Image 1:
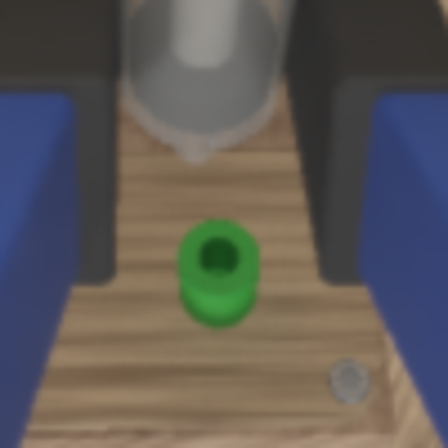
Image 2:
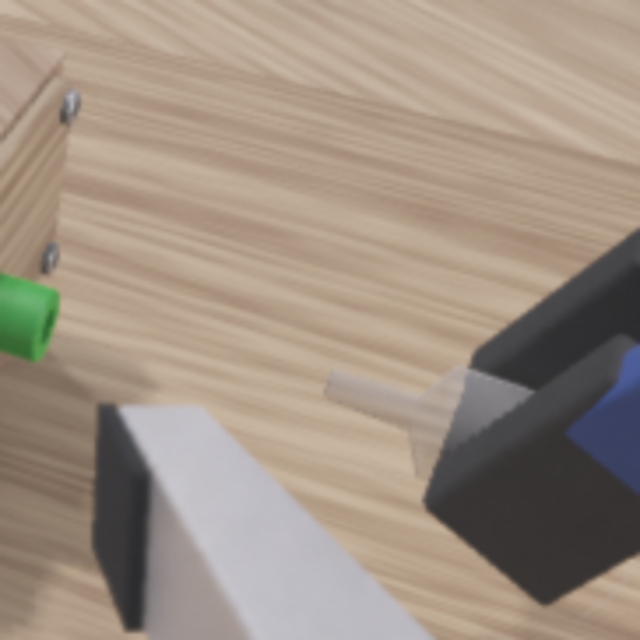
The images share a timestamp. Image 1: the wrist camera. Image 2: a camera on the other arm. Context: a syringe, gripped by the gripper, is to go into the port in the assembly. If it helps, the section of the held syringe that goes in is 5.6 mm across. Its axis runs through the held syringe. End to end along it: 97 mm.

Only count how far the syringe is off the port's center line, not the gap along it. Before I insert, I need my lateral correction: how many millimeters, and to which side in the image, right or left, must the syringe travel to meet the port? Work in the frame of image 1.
3.3 mm, right
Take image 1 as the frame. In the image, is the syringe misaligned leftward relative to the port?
Yes
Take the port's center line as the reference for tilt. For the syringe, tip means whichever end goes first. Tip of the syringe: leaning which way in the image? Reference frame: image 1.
Left
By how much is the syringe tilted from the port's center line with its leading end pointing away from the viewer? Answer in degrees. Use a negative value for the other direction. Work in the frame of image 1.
-1.8
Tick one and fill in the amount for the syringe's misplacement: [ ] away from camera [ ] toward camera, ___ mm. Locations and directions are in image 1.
Toward camera, 2.9 mm
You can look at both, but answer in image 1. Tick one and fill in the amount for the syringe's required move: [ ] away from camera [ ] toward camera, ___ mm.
Away from camera, 2.9 mm
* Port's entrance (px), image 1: (219, 256)
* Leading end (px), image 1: (194, 146)
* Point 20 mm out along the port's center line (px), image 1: (221, 199)
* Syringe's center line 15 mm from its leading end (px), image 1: (199, 81)
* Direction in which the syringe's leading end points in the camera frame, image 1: [0.00, 0.58, 0.81]
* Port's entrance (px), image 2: (47, 326)
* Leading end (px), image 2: (328, 383)
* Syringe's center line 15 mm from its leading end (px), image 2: (432, 420)
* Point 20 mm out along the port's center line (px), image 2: (173, 365)
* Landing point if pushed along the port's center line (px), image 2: (57, 300)
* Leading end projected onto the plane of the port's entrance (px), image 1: (195, 275)
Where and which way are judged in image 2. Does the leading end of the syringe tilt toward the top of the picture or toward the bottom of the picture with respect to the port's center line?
Up
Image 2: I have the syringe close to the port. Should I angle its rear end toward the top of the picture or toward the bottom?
Top
